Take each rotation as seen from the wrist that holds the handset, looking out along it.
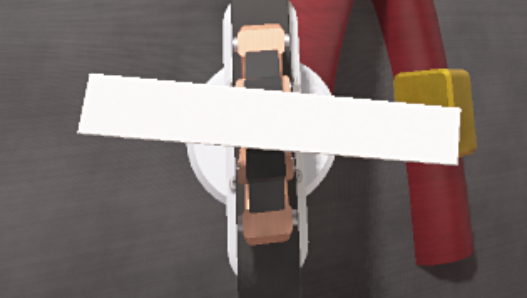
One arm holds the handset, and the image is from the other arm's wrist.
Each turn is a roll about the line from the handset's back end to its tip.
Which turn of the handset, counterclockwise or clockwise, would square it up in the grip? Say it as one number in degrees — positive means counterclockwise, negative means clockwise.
-9.9
